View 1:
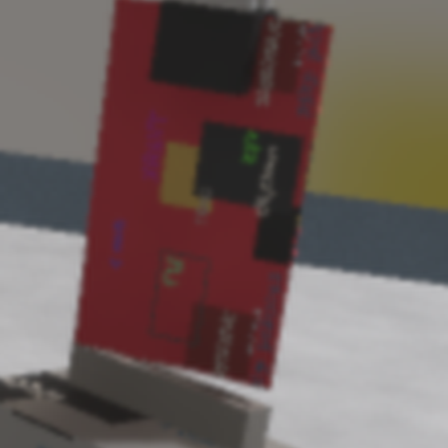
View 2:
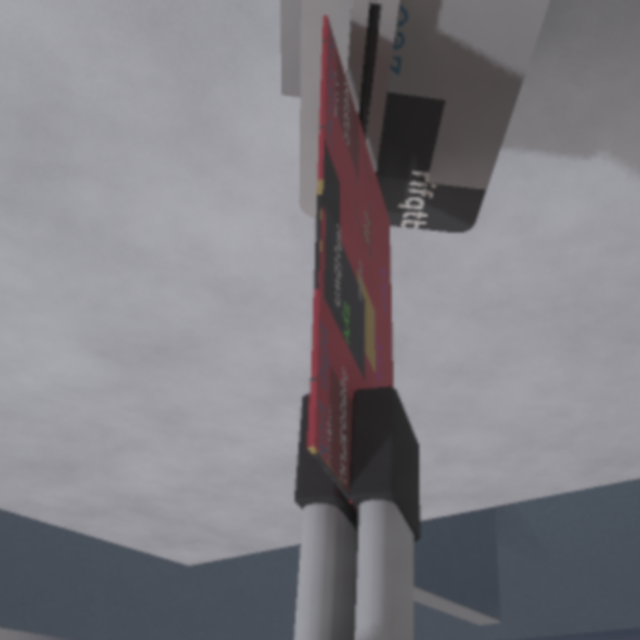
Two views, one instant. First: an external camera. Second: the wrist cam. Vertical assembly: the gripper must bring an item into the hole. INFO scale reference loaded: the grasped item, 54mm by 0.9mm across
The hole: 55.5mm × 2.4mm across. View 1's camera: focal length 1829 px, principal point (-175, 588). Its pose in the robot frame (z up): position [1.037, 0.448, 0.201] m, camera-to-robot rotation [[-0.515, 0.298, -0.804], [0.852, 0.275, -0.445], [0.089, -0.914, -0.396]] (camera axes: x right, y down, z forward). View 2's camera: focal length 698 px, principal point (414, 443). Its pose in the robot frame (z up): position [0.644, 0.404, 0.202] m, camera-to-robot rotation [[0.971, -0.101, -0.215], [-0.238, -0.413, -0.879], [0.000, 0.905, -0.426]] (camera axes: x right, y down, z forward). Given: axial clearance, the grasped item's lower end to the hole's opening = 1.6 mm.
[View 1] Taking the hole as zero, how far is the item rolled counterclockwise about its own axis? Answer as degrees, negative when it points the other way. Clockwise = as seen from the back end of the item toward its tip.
19
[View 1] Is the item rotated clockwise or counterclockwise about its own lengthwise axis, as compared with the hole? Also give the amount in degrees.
counterclockwise, 19 deg
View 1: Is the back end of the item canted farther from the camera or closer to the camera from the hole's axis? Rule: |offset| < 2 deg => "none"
none
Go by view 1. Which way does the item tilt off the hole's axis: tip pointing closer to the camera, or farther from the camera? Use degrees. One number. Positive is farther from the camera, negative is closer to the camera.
1
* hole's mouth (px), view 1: (168, 372)
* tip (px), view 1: (169, 366)
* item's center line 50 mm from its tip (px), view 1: (198, 166)
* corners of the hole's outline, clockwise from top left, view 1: (88, 342), (94, 342), (254, 404), (248, 405)
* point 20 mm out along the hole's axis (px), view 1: (181, 294)
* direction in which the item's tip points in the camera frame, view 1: [-0.06, 0.91, 0.42]
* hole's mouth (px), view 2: (362, 129)
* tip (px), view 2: (361, 135)
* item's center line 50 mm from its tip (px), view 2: (362, 330)
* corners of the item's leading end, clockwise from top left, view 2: (324, 22), (329, 21), (389, 218), (385, 218)
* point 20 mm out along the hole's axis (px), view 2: (359, 200)
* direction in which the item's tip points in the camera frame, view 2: [-0.03, -0.91, 0.42]
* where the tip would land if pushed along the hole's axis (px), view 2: (362, 129)
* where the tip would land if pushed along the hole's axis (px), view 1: (168, 372)
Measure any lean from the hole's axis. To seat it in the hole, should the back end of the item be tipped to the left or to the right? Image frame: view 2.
left
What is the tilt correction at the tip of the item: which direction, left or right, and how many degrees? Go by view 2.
Right, 2°
